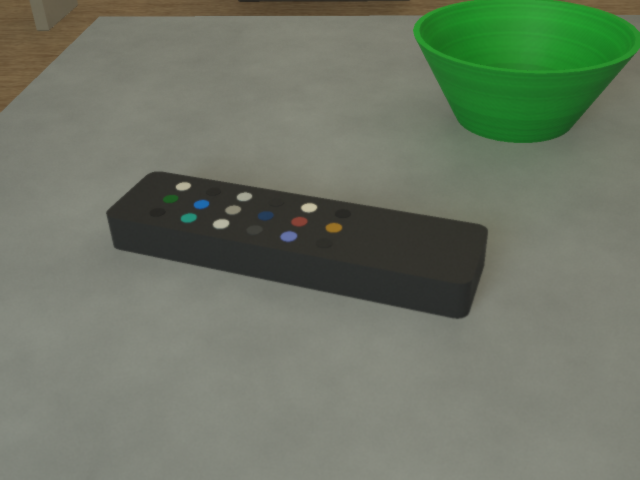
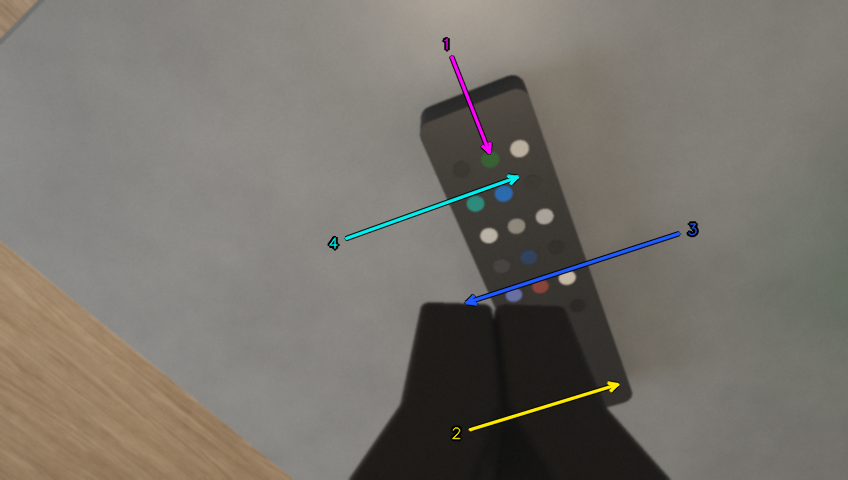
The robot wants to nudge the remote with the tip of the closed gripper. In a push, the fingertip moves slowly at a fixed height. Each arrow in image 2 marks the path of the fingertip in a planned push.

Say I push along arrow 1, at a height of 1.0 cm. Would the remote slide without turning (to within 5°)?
Yes.

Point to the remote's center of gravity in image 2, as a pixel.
[534, 267]
